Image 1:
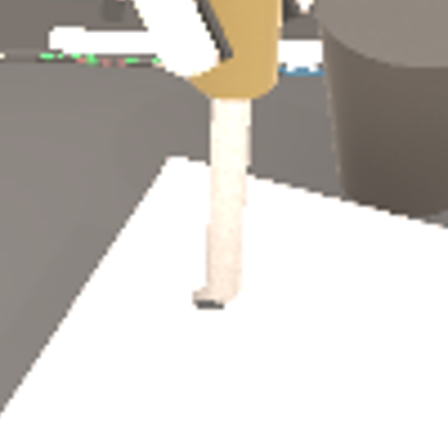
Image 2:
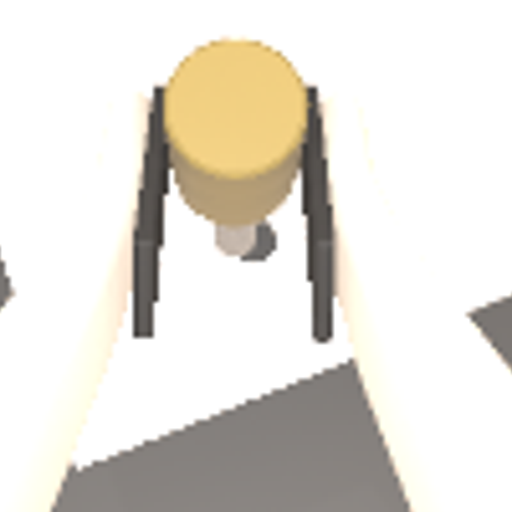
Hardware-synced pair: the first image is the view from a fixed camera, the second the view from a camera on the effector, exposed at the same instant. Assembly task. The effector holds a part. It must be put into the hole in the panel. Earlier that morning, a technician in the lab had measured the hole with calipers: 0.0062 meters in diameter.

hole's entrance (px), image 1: (209, 298)
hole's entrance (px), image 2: (253, 239)

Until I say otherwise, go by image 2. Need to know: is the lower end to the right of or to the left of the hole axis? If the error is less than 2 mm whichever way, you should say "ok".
left

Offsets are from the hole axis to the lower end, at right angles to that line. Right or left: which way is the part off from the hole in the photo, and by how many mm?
Left, 3 mm
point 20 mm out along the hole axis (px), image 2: (256, 210)
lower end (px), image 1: (222, 291)
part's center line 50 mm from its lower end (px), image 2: (235, 148)
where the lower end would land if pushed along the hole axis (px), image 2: (234, 237)
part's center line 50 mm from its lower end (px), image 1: (235, 34)
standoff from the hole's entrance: 0 mm
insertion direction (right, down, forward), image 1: [-0.01, 0.76, 0.65]
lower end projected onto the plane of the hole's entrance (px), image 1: (222, 292)
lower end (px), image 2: (234, 236)
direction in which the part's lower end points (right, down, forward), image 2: [-0.01, 0.29, 0.96]
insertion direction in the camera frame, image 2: [-0.01, 0.29, 0.96]

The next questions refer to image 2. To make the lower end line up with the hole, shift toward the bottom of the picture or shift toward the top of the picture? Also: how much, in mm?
0 mm
